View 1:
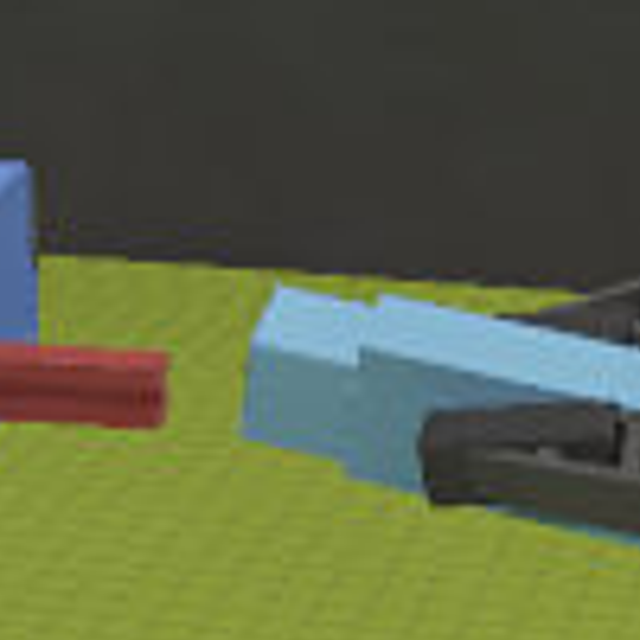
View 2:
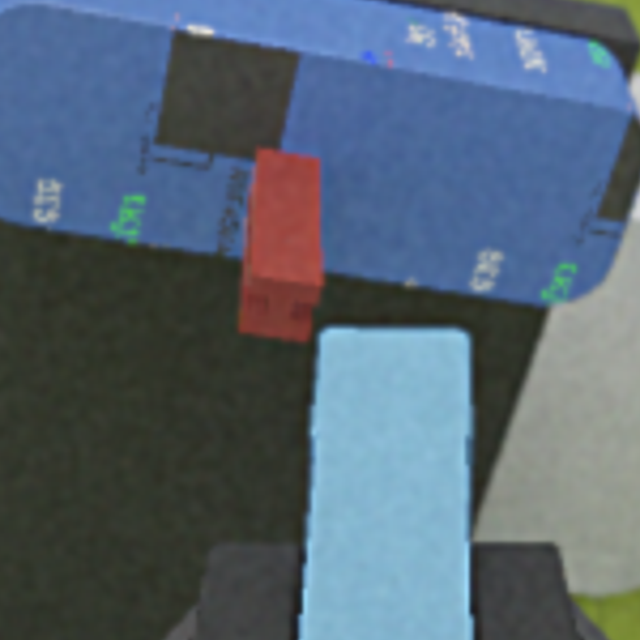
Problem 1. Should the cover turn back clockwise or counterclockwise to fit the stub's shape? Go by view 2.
clockwise

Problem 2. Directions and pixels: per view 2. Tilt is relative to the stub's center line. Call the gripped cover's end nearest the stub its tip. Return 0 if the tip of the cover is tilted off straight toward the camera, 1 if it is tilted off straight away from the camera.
0

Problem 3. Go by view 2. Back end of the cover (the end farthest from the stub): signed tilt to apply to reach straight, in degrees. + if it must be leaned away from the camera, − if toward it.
-9°

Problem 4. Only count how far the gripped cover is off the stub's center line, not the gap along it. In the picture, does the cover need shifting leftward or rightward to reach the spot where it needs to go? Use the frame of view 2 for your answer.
It needs shifting leftward.

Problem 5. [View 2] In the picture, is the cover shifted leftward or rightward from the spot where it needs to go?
It's shifted rightward.

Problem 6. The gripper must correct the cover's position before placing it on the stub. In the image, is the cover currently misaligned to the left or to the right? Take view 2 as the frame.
To the right

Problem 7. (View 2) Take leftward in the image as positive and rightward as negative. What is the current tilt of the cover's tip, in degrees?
-5°

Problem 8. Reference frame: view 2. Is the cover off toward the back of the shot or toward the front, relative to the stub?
Toward the back

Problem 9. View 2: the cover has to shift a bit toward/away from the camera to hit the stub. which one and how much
toward, 1.9 mm

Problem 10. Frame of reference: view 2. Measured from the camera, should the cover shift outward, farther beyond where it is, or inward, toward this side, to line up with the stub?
Inward
